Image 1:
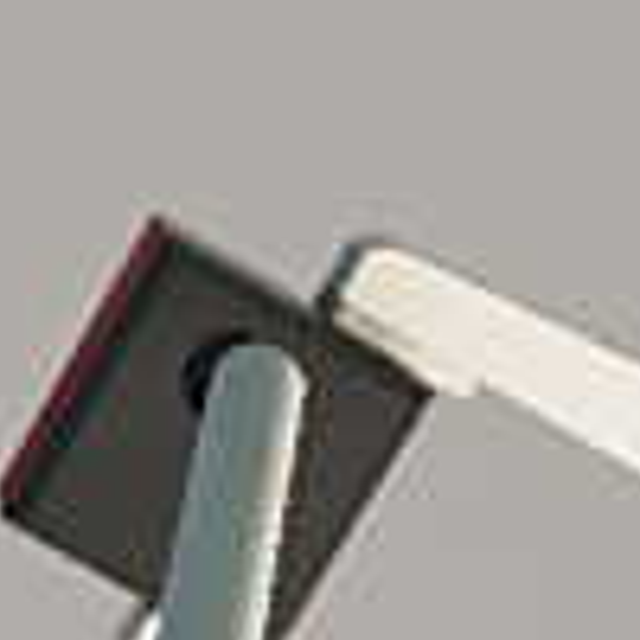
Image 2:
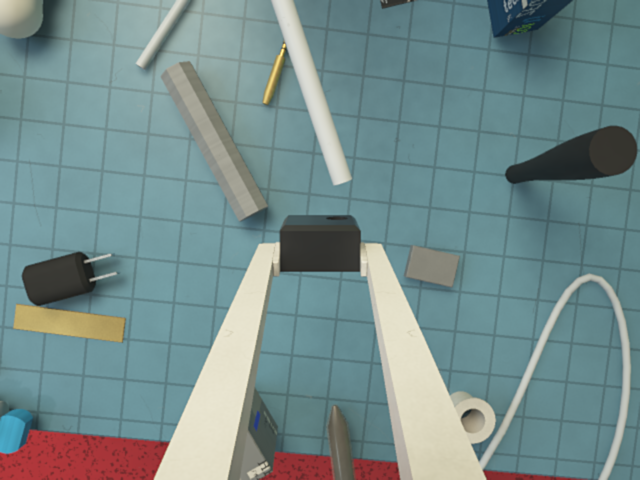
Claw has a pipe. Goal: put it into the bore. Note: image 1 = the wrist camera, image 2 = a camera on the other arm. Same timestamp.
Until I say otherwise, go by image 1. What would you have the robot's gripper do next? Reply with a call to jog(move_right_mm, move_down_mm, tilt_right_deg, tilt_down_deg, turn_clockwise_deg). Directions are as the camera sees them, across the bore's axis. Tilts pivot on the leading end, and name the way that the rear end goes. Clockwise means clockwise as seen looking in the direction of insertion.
jog(-1.0, 1.8, 10, -16, 0)
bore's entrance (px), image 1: (229, 379)
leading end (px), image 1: (257, 385)
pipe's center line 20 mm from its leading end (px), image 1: (233, 506)
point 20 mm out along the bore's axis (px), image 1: (252, 424)
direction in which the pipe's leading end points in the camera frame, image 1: [0.12, -0.60, 0.79]
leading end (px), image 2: (342, 182)
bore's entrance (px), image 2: (336, 218)
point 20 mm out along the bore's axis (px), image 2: (337, 163)
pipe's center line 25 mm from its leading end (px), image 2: (320, 114)
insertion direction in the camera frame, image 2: [0.00, 0.98, 0.21]
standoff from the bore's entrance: 13.3 mm
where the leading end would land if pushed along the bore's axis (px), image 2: (342, 218)
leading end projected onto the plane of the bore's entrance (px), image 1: (242, 357)
